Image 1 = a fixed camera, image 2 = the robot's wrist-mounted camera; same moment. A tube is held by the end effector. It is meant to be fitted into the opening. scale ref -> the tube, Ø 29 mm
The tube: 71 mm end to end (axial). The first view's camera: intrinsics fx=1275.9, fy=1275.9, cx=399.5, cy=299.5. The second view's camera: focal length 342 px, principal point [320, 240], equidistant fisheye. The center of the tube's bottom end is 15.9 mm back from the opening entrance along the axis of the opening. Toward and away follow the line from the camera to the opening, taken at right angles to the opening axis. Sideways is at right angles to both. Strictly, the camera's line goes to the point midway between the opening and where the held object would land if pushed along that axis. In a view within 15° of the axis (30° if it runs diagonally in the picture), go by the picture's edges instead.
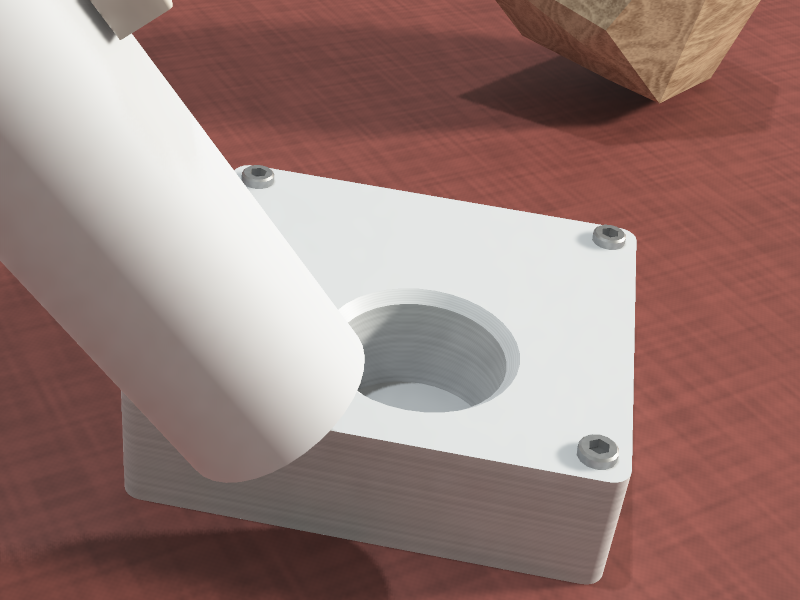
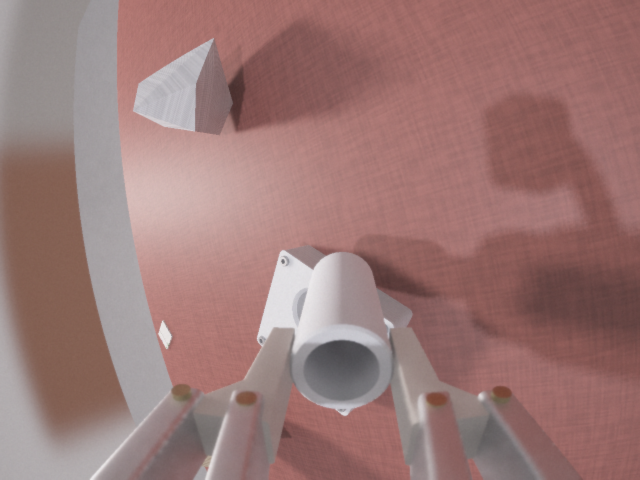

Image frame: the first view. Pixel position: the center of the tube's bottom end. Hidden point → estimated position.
[274, 398]
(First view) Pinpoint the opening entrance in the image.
[421, 346]
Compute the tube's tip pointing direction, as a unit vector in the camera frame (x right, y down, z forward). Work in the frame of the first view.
[0.48, 0.68, 0.56]
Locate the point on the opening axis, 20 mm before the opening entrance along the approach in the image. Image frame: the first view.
[435, 249]
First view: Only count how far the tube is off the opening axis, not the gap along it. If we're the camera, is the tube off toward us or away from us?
toward us
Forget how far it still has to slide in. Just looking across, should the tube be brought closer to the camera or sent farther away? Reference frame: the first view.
farther away
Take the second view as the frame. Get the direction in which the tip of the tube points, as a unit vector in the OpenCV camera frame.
[0.06, -0.23, 0.97]
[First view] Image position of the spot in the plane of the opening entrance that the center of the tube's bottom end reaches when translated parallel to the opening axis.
[269, 480]
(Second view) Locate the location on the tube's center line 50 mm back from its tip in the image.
[342, 335]
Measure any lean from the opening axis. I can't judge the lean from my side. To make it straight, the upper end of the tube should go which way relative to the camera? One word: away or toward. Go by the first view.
away
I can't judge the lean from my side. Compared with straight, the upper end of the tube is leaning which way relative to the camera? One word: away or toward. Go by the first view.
toward
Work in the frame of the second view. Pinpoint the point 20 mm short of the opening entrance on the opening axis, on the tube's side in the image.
[290, 326]
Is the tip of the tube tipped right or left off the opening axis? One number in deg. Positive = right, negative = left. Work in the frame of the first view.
34
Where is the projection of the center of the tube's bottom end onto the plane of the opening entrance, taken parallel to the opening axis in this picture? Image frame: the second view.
[360, 275]
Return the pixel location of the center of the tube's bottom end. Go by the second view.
[342, 282]
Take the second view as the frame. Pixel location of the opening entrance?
[314, 315]
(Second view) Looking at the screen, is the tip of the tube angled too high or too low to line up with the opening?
Too high
